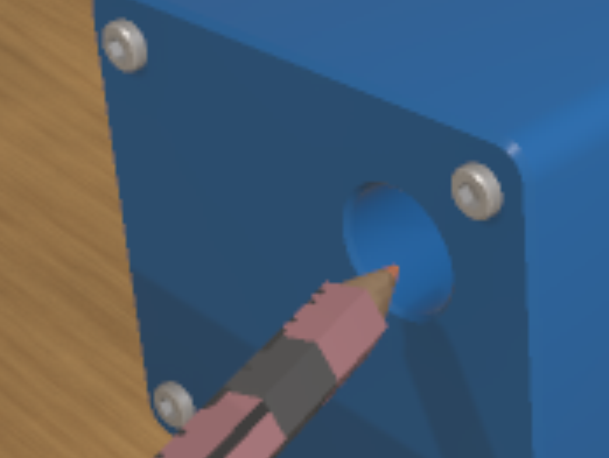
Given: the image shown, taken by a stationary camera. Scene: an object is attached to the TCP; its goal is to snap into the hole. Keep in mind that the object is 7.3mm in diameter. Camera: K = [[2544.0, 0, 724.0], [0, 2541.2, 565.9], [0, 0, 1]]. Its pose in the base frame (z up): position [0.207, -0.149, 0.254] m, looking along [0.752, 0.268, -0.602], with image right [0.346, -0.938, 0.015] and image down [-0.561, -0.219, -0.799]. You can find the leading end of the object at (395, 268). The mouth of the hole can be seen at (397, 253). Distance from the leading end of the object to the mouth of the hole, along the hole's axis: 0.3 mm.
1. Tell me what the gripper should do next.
Swing the object's rear end 9.5 degrees toward the top of the picture and 19.7 degrees to the far side, pivoting on its leading end. Then guide it straight in.
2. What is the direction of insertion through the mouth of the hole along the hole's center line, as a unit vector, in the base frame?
[0.95, -0.30, 0.00]
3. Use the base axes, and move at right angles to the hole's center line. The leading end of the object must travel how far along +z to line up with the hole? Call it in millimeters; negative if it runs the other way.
+1
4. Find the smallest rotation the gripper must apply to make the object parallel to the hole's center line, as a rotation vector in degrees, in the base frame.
[-1, -4, -21]
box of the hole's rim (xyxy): [346, 187, 448, 317]
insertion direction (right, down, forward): [0.62, -0.47, 0.64]
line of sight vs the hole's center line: 52.8 degrees
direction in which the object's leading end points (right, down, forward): [0.28, -0.51, 0.81]
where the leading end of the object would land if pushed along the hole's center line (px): (397, 267)
